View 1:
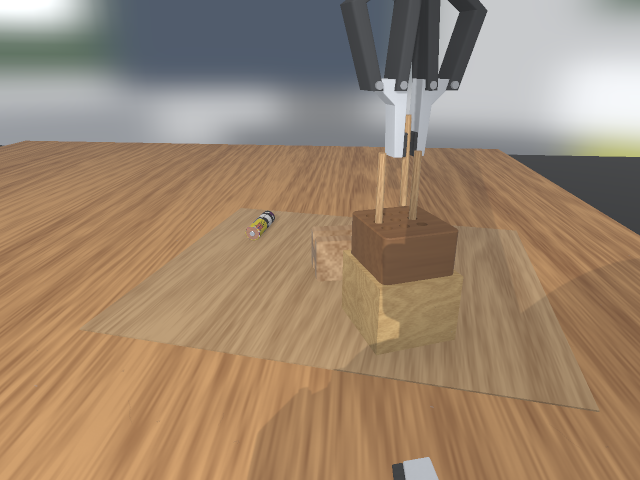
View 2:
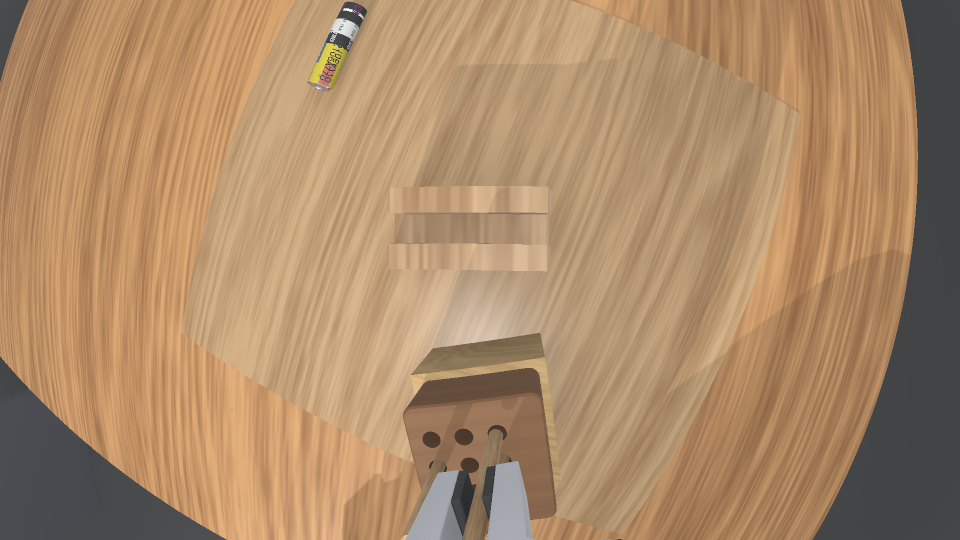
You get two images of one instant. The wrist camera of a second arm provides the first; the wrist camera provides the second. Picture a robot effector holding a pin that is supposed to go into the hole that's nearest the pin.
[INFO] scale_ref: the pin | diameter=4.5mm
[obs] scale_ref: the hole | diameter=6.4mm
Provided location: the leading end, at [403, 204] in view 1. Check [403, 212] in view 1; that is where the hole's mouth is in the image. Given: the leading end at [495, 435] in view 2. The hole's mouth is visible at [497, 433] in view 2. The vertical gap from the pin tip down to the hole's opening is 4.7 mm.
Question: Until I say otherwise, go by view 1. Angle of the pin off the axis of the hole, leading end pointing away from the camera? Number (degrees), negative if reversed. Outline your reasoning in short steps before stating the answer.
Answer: If it were straight, the pin would be seen about 73° from end-on
It's seen about 72° from end-on
Its tail end leans 73 - 72 = 1° closer to the camera, so its leading end points farther from the camera
Answer: 1
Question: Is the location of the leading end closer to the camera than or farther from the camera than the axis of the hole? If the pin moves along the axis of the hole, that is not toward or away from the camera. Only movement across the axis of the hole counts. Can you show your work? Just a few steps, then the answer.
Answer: View 1: leading end at [403, 204], hole at [403, 212]
View 2: leading end at [495, 435], hole at [497, 433]
Let g be the gap along the axis, d the offset away from view 1's camera, and s the offset to the right in view 1
s ≈ -0.7 mm
In view 1 it looks 4.9 mm out along the axis: 0.95 g + 0.31 d = 4.9
In view 2 it looks 0.6 mm out along the axis: 0.45 g - 0.87 d + 0.21 s = 0.6
Solving: g = 4.7 mm, d = 1.5 mm
Answer: farther
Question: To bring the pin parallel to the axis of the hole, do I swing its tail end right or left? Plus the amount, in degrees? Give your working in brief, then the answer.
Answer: Leading end at [403, 204]
50 mm back along its center line: [407, 123]
If it were straight, that would be at [409, 123]
The difference has a component of 2.1 px left
At about 1.72 px/mm, that's 2.1 / 1.72 = 1.2 mm
Its tail end leans asin(1.2 / 50) = 1° that way, so its leading end points right
Answer: right, 1°
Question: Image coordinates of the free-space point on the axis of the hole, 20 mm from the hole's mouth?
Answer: [406, 181]
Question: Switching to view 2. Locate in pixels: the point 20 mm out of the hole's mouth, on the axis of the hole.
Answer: [493, 463]
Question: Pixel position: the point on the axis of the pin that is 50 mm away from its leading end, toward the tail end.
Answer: [474, 535]
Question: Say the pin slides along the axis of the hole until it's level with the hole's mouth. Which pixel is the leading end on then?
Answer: [496, 429]
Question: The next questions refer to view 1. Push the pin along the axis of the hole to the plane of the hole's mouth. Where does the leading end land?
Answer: [402, 211]
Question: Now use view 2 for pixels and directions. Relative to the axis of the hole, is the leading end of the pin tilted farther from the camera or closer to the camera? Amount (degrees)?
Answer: closer, 1°
